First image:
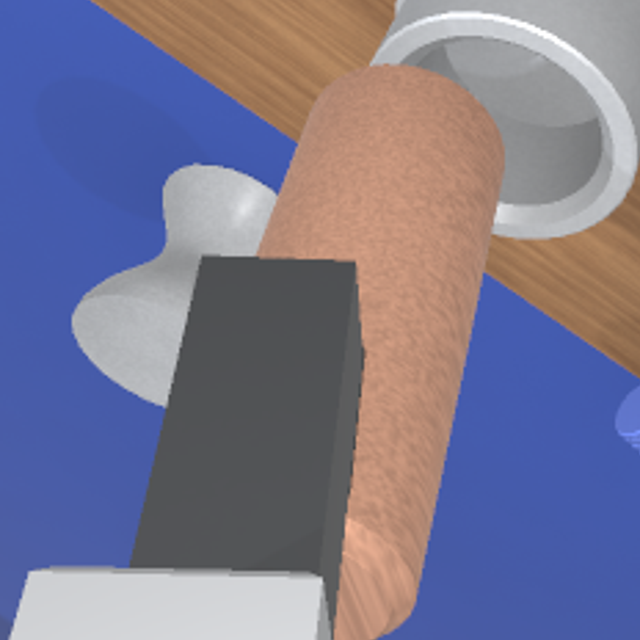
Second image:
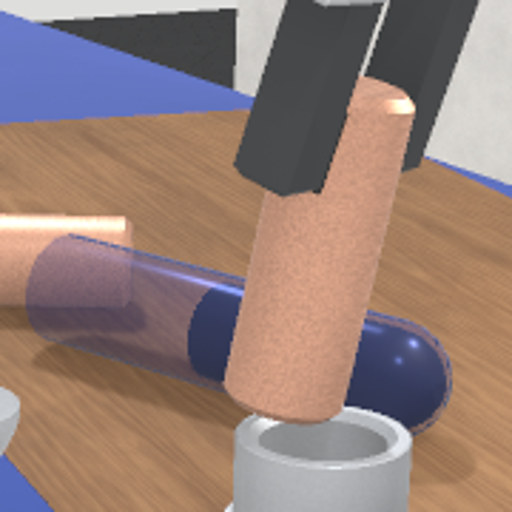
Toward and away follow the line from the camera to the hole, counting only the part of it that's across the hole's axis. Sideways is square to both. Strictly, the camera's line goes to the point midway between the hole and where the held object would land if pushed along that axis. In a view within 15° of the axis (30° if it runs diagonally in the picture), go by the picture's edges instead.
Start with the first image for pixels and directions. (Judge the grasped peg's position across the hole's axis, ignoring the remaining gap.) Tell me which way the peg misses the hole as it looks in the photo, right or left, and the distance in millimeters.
Left, 9.5 millimeters
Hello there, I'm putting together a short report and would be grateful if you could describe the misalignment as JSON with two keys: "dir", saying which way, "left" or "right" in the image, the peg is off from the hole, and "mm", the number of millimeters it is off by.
{"dir": "left", "mm": 9.5}
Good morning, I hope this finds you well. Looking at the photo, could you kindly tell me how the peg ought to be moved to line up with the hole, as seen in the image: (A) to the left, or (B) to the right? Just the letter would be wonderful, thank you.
B
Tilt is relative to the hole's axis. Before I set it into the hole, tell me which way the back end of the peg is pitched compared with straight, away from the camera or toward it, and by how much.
Toward the camera by 7.8°
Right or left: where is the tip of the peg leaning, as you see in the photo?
left
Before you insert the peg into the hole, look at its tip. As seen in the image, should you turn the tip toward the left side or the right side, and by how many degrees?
The right side, 6.4 degrees
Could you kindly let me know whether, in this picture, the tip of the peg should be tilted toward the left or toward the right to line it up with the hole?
The tip should be tilted toward the right.
